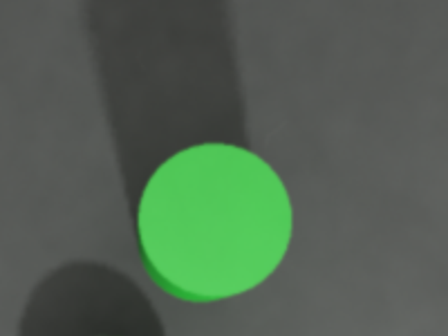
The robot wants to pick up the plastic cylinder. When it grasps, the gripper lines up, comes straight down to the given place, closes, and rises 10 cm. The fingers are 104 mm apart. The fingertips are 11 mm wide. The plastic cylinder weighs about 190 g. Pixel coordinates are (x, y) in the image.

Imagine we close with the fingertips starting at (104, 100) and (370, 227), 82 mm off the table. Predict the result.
It slips out as the fingers close.
